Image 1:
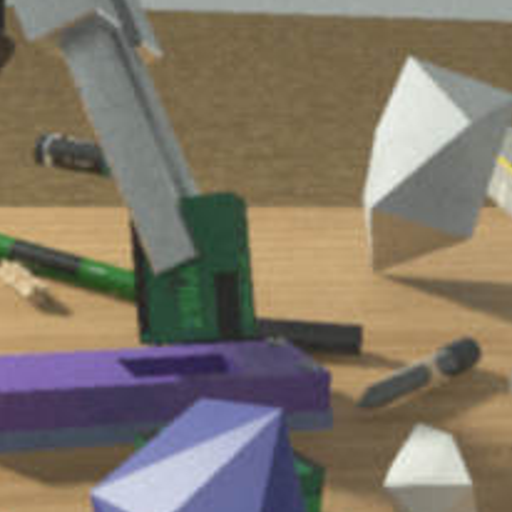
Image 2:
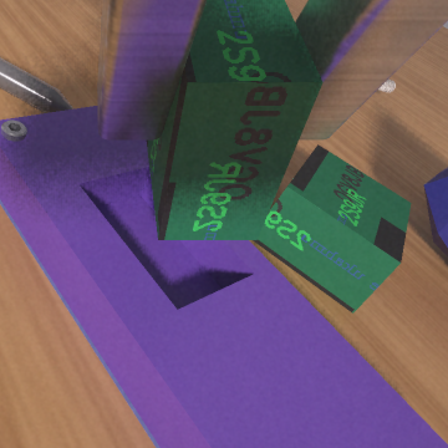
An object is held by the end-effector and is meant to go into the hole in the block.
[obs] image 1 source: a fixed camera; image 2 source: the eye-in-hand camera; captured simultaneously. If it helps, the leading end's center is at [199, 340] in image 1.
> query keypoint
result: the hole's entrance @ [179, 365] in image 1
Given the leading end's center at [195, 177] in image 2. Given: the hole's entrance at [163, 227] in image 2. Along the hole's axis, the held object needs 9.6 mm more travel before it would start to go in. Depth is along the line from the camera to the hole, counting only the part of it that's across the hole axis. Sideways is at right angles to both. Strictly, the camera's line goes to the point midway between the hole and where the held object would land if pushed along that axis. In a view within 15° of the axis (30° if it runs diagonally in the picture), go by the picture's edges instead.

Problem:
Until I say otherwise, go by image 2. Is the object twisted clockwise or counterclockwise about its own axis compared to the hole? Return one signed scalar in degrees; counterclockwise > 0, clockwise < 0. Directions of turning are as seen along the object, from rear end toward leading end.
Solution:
-32
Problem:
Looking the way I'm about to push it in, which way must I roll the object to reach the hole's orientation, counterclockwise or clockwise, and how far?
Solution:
Counterclockwise, 32°.
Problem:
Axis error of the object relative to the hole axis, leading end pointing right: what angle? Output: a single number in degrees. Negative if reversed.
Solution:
9
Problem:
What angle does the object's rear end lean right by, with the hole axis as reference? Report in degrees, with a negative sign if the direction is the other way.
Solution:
-9
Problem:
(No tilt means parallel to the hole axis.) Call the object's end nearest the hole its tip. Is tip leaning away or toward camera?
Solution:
away
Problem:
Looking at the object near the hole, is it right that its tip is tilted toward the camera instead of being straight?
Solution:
No
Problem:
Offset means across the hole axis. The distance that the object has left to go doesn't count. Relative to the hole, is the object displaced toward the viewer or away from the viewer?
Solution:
Away from the viewer
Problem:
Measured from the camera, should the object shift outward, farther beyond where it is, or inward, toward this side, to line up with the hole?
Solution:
Inward
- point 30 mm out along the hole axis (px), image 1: [181, 269]
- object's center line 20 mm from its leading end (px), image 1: [193, 275]
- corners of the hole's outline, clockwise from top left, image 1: [115, 359], [222, 353], [246, 371], [134, 378]
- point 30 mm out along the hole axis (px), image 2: [219, 119]
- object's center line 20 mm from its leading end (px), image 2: [211, 113]
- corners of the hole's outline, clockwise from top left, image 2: [78, 184], [153, 165], [254, 273], [177, 309]
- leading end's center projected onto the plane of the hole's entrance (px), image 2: [179, 208]
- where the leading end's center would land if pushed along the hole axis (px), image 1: [198, 371]
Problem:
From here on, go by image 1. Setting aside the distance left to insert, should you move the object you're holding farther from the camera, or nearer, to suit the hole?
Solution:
Farther
